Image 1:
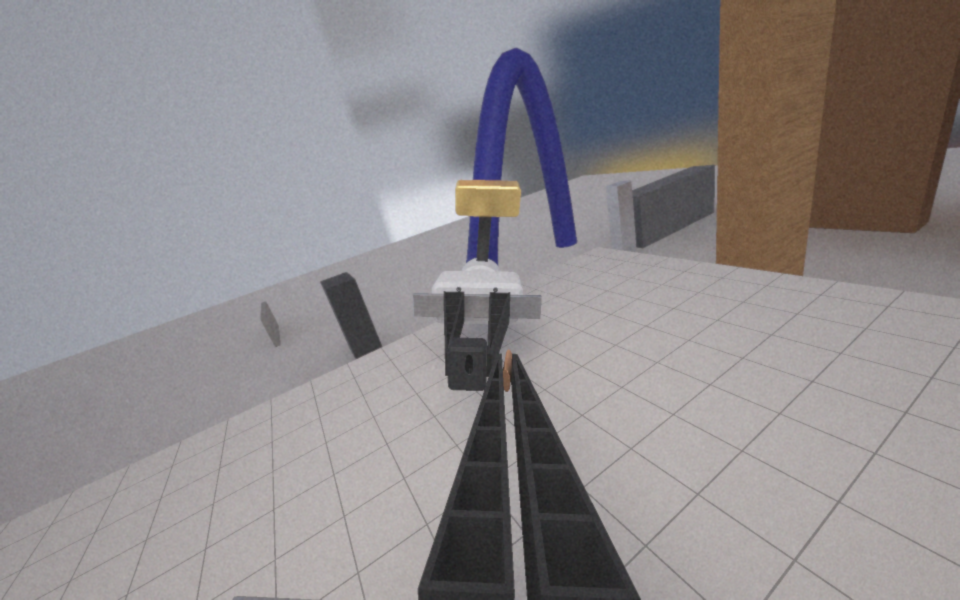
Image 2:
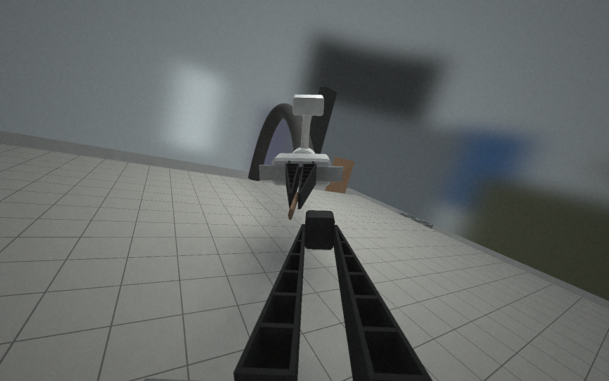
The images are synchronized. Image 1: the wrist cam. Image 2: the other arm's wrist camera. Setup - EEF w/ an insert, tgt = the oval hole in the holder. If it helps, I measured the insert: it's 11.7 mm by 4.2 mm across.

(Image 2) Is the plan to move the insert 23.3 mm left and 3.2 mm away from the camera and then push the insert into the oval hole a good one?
Not yet. That move goes the wrong way. Swing the insert's tail end 5.0° left and 7.5° away from the camera, pivoting on its tip. Twist it 6.4° clockwise, as seen from its tail end. Shift the insert 23.3 mm right and 3.2 mm away from the camera. Then guide it straight in.
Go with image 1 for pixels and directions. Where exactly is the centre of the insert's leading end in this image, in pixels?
[509, 359]
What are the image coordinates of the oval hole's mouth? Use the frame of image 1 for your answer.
[469, 364]
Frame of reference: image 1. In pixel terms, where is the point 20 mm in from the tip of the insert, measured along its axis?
[507, 371]
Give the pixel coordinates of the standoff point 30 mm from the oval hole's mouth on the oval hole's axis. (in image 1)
[465, 392]
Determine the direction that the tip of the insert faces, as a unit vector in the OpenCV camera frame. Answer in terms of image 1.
[0.13, -0.16, 0.98]
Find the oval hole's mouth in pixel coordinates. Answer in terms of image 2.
[317, 220]
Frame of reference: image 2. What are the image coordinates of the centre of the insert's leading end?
[290, 214]
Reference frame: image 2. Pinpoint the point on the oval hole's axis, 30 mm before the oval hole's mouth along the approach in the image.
[316, 207]
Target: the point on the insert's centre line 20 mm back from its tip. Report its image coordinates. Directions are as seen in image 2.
[294, 203]
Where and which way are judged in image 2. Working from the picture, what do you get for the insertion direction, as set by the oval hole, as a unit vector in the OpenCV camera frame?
[-0.03, 0.31, -0.95]
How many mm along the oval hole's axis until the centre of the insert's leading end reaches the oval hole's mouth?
0.9 mm
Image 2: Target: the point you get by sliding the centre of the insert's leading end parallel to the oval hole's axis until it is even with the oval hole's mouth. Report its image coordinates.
[290, 214]
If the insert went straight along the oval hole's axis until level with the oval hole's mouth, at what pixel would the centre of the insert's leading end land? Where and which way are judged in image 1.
[509, 358]
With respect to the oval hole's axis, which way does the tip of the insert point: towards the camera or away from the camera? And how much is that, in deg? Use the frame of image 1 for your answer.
7.1° away
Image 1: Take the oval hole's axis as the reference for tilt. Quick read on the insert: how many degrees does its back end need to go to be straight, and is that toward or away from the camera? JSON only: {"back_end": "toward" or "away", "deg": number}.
{"back_end": "away", "deg": 7.1}
